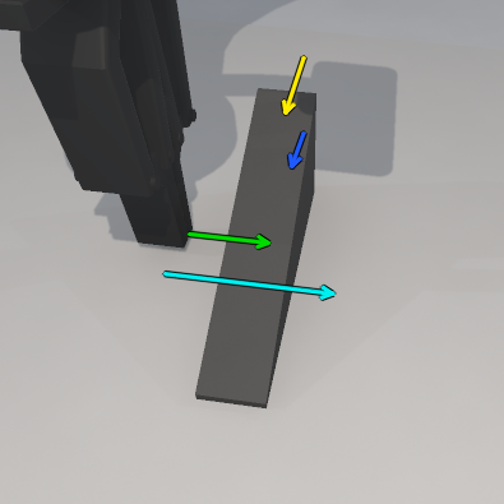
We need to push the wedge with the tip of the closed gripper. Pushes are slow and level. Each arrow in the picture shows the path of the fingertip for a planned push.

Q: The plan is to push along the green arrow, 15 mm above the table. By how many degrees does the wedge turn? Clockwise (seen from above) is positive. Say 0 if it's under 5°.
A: -27
